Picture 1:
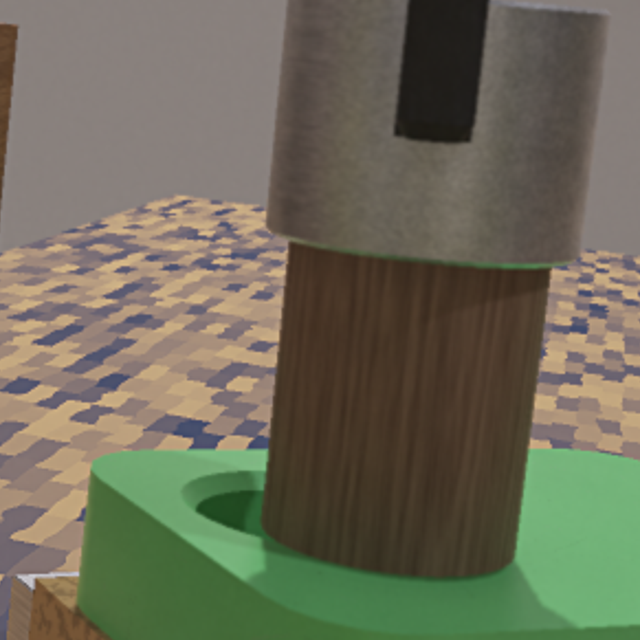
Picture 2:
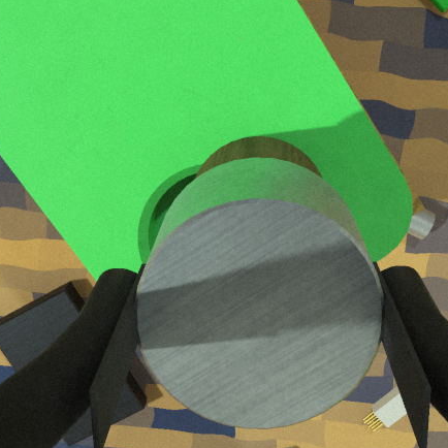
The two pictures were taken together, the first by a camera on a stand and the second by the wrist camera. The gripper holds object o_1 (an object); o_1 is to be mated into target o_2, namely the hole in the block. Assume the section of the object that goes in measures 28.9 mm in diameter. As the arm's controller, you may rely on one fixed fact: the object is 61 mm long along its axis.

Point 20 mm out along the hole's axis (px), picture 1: (340, 347)
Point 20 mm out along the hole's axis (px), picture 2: (211, 270)
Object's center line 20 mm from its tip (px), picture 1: (405, 366)
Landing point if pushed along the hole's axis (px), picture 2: (258, 204)
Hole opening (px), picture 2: (216, 240)
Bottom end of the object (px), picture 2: (258, 204)
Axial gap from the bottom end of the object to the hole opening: 0.5 mm
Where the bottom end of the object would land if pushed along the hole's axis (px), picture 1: (386, 540)

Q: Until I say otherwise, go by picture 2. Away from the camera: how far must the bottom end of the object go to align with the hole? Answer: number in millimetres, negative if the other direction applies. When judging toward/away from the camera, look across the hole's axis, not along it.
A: 8.9

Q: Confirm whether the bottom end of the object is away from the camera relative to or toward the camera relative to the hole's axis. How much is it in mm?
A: Toward, 8.9 mm

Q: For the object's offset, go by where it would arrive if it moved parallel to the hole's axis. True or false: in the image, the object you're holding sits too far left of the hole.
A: False

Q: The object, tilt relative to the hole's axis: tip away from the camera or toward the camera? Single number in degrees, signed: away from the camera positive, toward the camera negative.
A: -1
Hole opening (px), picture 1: (319, 509)
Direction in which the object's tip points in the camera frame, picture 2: [-0.01, -0.33, 0.95]
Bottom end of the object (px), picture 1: (386, 536)
